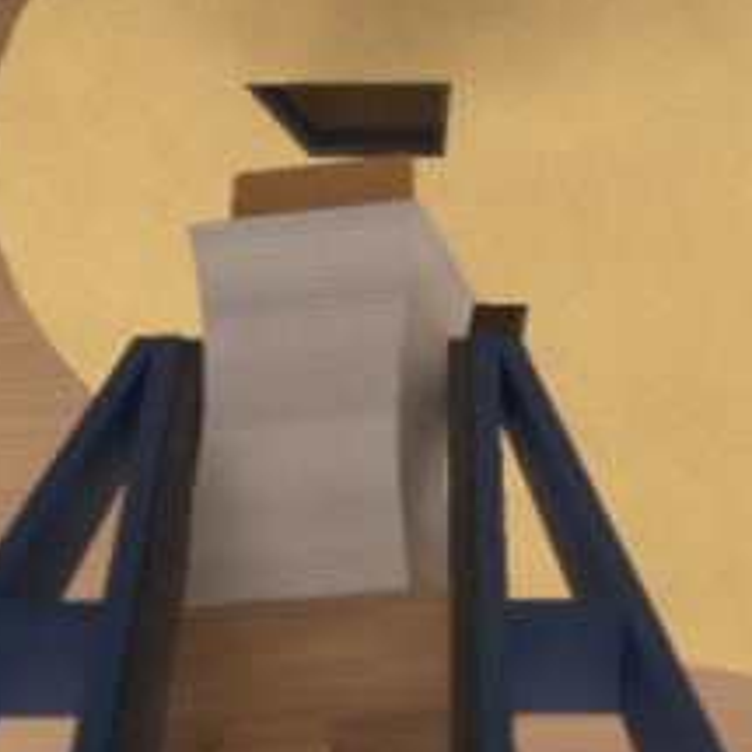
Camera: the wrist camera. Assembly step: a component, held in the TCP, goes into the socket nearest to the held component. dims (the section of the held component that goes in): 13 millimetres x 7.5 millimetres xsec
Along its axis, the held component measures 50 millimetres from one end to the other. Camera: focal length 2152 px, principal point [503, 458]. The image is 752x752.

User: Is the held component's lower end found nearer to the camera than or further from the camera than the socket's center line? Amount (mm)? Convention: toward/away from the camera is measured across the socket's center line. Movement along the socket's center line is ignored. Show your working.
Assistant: Tip at [339, 187], socket at [361, 120]
Gap along the axis ≈ 7.0 mm
Pushed straight in, it lands at [354, 104]
Its miss has a component of 14.5 px nearer to the camera
Scale that way ≈ 7.71 px/mm
Offset = 14.5 / 7.71 = 1.9 mm
=> Nearer, 1.9 mm
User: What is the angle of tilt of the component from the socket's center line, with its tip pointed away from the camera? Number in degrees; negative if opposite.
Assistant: -2
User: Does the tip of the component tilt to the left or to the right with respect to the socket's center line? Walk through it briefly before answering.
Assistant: Tip at [339, 187]
30 mm back along its center line: [321, 594]
If it were straight, that would be at [267, 581]
The difference has a component of 55.2 px to the right
At about 15.51 px/mm, that's 55.2 / 15.51 = 3.6 mm
Its rear end leans asin(3.6 / 30) = 7° that way, so its tip points to the left
=> Left
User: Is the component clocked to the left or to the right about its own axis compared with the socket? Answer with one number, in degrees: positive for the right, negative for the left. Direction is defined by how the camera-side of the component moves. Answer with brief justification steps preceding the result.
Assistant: Across its tip, its midline runs from [258, 196] to [422, 178]
Matched to the socket, that would run from [256, 194] to [423, 180]
So it's rolled about 3° to the left
=> -3
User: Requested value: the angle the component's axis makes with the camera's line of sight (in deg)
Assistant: 61 degrees
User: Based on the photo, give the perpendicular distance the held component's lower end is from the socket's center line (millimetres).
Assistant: 2.0 mm
